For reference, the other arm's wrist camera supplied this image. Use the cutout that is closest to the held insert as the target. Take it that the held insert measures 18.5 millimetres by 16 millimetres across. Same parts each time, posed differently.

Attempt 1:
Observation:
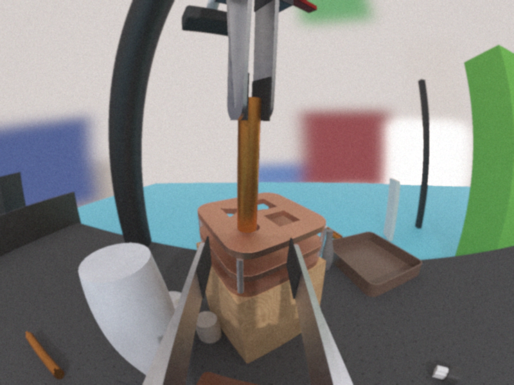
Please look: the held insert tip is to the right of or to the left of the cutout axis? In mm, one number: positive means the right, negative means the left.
-2.2
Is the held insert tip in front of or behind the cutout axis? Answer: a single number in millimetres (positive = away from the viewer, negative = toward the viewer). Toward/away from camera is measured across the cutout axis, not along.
-2.8

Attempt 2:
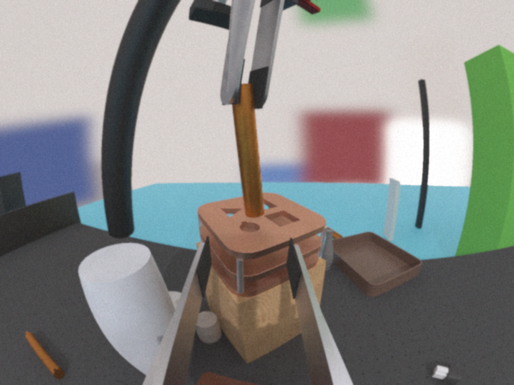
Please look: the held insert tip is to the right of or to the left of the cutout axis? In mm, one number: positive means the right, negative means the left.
+3.9
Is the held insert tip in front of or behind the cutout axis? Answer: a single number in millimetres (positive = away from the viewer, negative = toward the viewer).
+3.6

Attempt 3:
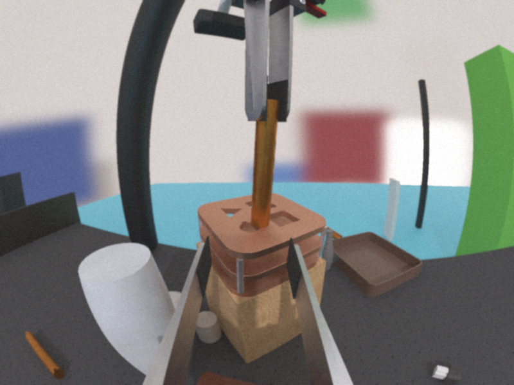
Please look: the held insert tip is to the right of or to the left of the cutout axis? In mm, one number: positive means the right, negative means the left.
+8.5
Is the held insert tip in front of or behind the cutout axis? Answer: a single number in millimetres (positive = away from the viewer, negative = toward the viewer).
+6.3

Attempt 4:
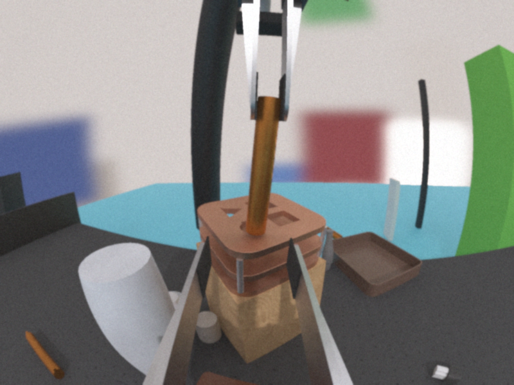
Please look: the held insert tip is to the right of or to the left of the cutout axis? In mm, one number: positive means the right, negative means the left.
+4.8
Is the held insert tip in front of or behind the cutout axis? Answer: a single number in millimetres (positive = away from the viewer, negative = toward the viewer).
-7.4
